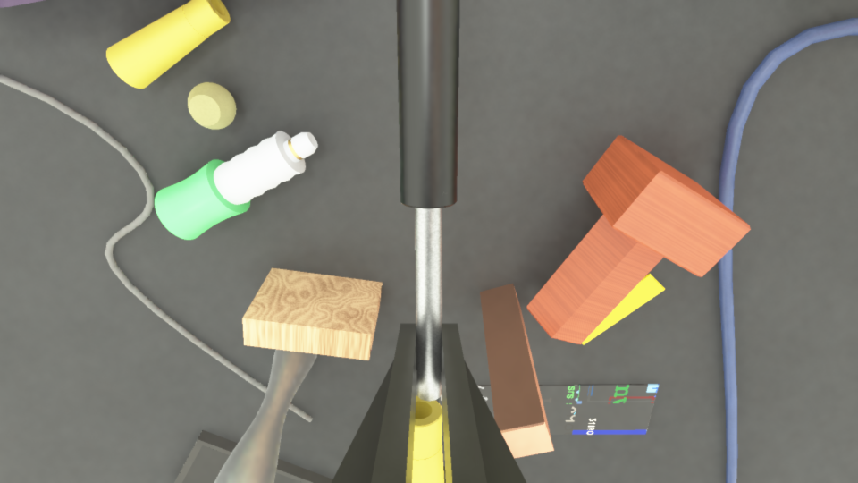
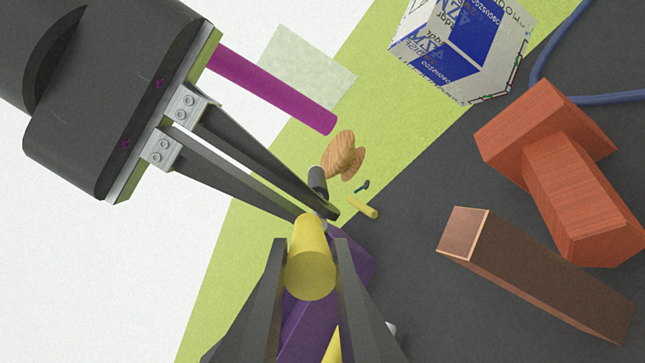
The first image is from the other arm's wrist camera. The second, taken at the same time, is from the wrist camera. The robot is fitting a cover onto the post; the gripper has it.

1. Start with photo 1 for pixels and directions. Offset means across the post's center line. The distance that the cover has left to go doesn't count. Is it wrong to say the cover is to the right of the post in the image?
Yes
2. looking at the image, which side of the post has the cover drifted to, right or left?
left
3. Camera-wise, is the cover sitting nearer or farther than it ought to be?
nearer
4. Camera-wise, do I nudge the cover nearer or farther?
farther
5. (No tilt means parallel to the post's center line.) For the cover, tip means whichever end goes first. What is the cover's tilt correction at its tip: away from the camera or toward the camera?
The tip needs 2° away from the camera.
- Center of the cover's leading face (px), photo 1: [418, 409]
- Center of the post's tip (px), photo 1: [429, 393]
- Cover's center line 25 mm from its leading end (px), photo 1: [417, 476]
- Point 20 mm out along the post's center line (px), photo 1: [429, 448]
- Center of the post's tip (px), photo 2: [320, 225]
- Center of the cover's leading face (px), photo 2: [308, 225]
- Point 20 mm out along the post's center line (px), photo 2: [321, 239]
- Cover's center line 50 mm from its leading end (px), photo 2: [310, 273]
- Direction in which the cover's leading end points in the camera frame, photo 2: [-0.05, -0.23, 0.97]
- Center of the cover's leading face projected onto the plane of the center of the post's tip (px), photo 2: [308, 224]
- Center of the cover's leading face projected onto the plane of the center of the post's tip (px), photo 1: [418, 404]
